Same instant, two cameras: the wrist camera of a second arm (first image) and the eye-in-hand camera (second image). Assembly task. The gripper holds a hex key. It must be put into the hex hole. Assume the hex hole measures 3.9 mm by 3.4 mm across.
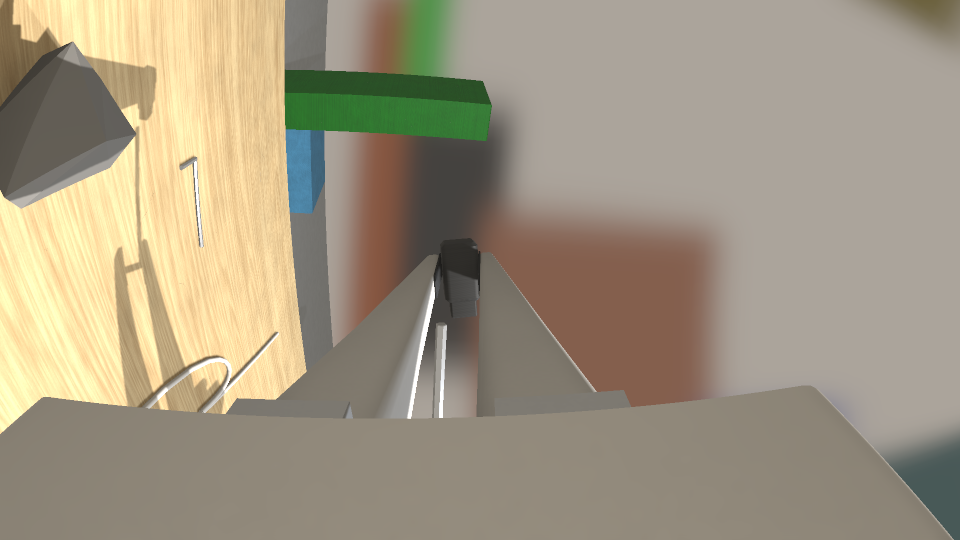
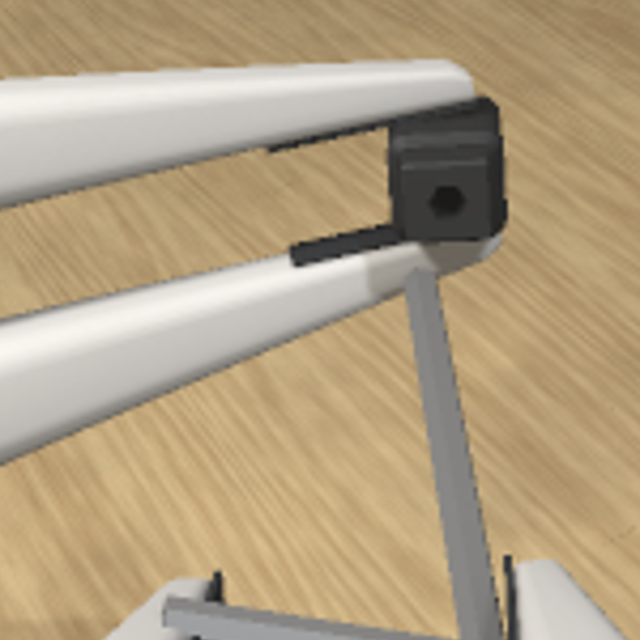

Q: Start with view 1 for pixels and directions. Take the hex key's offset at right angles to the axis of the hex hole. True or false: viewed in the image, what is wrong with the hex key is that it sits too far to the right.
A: False
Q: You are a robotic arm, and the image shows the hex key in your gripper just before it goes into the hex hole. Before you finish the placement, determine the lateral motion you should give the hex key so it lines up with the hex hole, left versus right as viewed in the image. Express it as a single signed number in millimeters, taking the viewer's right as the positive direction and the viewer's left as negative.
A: +7.4 mm
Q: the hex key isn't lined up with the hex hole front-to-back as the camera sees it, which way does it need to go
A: back, away from the camera
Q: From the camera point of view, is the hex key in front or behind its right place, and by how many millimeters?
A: In front, 3.5 mm
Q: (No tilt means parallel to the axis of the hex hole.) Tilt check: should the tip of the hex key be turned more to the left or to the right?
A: left
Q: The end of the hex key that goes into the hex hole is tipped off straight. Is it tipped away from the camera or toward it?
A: toward
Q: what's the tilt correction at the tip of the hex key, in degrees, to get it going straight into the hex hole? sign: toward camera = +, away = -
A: -4°
